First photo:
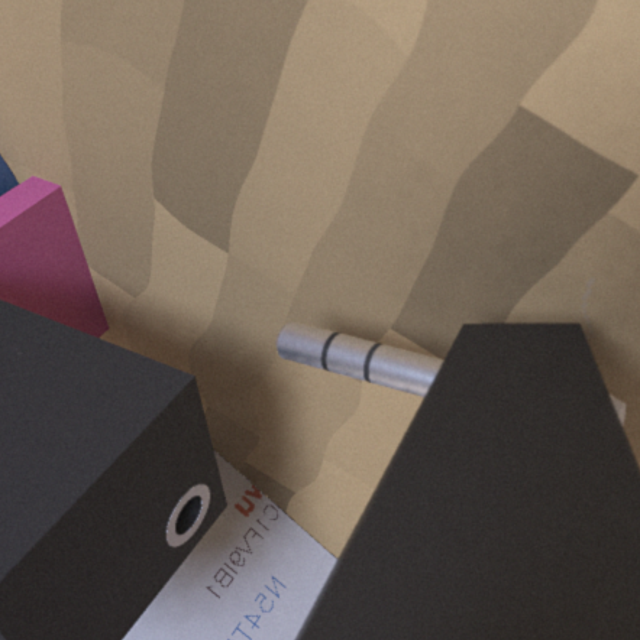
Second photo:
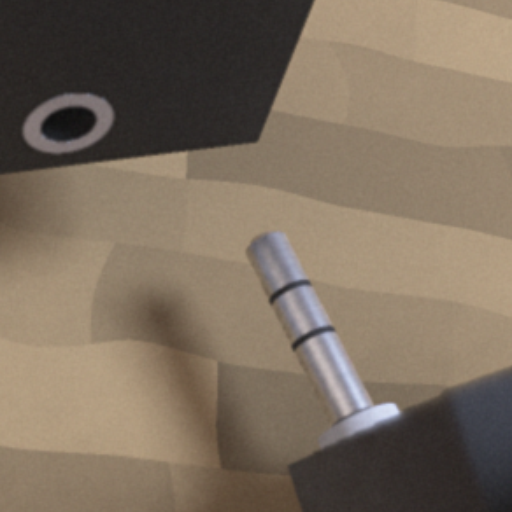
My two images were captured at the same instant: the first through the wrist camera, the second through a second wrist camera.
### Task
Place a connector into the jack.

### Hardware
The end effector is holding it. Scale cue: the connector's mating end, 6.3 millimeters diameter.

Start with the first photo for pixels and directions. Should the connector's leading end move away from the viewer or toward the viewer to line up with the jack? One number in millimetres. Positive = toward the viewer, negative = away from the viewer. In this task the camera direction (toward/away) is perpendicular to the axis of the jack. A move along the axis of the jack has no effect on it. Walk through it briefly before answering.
The first photo: tip at (284, 338), jack at (188, 515)
The second photo: tip at (262, 239), jack at (68, 124)
Let g be the gap along the axis, d the offset away from the first photo's camera, and s the offset downward in the first photo
s ≈ -32.3 mm
In the first photo it looks -0.2 mm out along the axis: 0.9 g + 0.44 d + 0.05 s = -0.2
In the second photo it looks 22.4 mm across the axis (right is positive): -0.96 d - 0.29 s = 22.4
Solving: g = 8.2 mm, d = -13.6 mm
Answer: -13.6
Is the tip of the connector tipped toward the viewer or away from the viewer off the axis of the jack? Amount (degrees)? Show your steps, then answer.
Tip at (284, 338)
20 mm back along its center line: (393, 367)
If it were straight, that would be at (393, 379)
The difference has a component of 4.8 px toward the viewer
At about 2.12 px/mm, that's 4.8 / 2.12 = 2.3 mm
Its back end leans asin(2.3 / 20) = 7° that way, so its tip points away from the viewer
Answer: 7° away
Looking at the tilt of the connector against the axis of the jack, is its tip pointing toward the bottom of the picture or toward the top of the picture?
down
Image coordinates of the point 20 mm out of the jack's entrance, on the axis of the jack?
(290, 559)
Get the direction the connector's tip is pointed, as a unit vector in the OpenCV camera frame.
[-0.94, -0.22, 0.27]
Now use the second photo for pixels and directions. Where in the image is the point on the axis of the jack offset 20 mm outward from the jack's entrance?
(107, 264)
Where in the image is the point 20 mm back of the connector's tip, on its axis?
(323, 359)
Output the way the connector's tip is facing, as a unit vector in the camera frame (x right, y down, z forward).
[-0.37, -0.86, 0.35]
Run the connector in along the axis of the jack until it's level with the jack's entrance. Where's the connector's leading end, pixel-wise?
(246, 191)
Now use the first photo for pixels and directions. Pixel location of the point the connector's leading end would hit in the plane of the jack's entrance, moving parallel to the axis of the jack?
(239, 322)
